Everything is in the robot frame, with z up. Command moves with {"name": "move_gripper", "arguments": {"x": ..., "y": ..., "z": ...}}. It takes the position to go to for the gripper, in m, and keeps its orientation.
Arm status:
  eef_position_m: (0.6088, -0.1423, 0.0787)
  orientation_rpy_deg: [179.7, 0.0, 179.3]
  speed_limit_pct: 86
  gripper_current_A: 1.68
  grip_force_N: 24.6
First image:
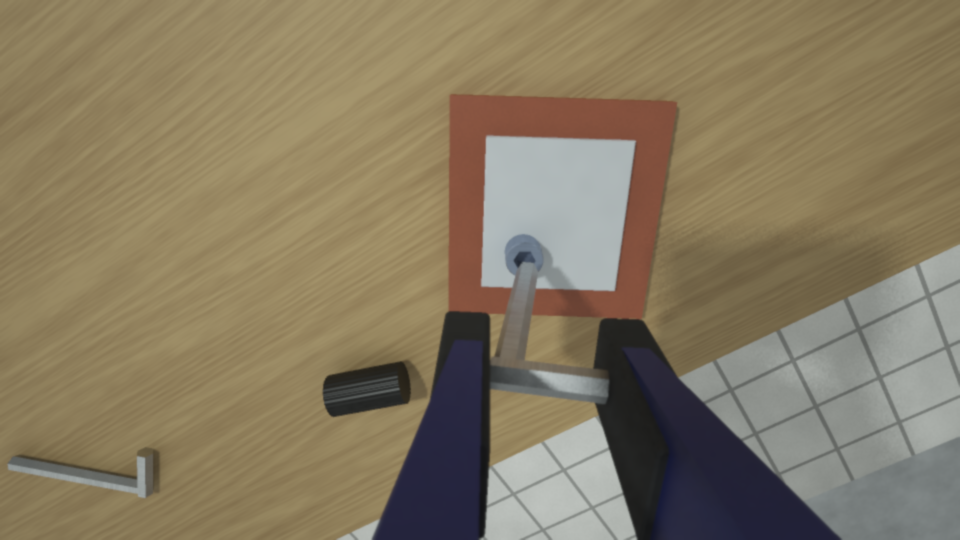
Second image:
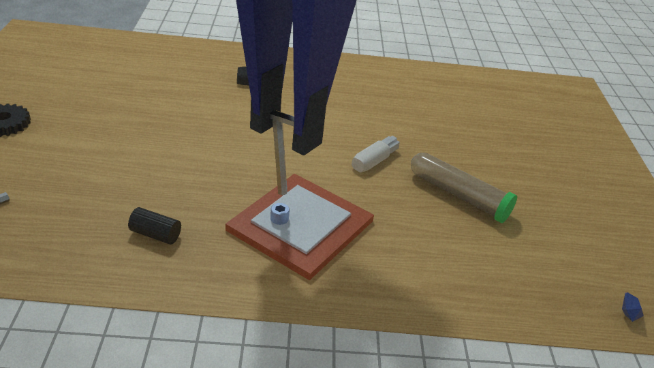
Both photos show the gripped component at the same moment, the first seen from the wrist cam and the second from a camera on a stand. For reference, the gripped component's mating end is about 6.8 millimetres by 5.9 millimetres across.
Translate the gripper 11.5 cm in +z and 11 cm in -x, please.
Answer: {"name": "move_gripper", "arguments": {"x": 0.4988, "y": -0.1423, "z": 0.1937}}
